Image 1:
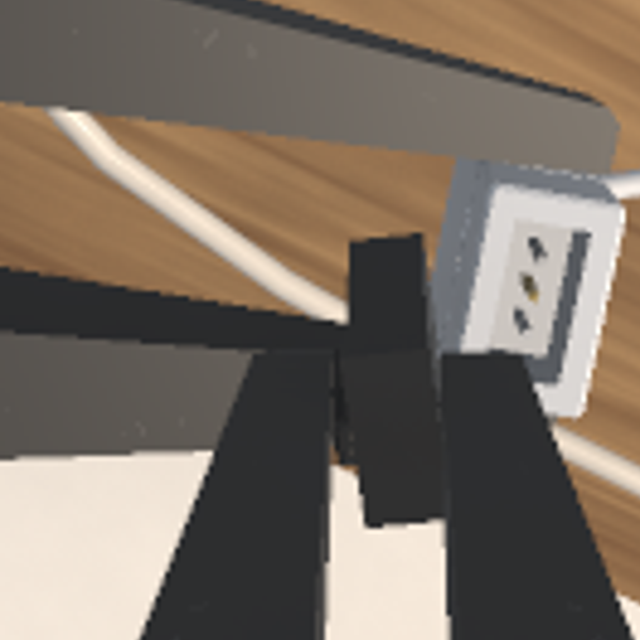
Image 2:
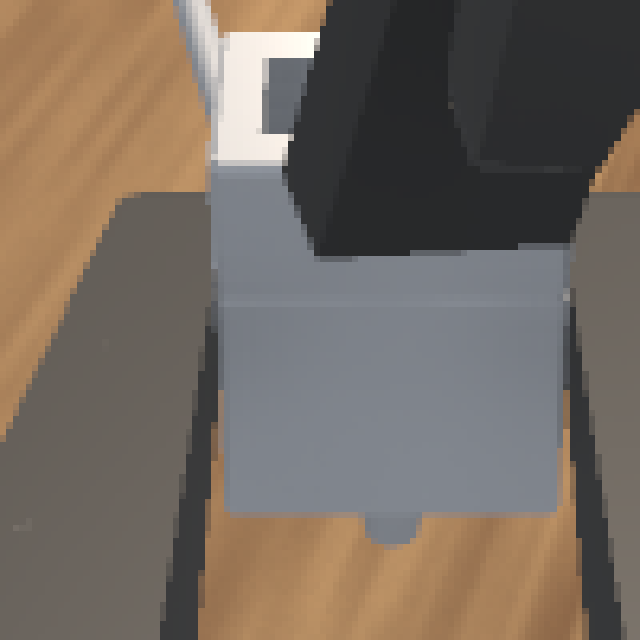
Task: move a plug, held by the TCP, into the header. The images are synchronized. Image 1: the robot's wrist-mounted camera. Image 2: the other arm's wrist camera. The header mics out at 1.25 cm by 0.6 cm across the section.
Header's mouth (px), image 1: [536, 303]
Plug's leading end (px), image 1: [396, 304]
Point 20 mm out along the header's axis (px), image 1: [575, 394]
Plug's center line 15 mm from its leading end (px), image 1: [396, 419]
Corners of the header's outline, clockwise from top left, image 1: [515, 218], [591, 232], [558, 386], [482, 373]
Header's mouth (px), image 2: [391, 95]
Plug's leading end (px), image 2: [424, 213]
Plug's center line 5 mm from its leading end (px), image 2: [452, 127]
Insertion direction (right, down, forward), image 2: [0.00, 0.85, 0.53]
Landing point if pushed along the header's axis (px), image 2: [423, 248]
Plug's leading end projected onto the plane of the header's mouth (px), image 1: [394, 296]
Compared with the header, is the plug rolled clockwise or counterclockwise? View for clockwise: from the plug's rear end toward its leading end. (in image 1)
Counterclockwise
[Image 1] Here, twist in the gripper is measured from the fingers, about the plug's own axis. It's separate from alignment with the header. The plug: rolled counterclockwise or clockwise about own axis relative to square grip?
Counterclockwise
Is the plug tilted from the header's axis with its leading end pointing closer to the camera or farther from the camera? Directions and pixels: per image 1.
Closer
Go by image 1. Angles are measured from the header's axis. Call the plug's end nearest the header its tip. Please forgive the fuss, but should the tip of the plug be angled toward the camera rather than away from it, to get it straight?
No
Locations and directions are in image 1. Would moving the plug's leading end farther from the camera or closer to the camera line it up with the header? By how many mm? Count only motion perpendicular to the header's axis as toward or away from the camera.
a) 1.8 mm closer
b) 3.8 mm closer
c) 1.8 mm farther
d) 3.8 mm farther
d
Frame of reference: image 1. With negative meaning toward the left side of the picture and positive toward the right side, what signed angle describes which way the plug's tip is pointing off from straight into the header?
+6°
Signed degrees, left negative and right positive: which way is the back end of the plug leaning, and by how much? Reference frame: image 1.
-6°
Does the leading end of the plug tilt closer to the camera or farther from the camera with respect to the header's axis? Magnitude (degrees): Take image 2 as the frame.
0 degrees
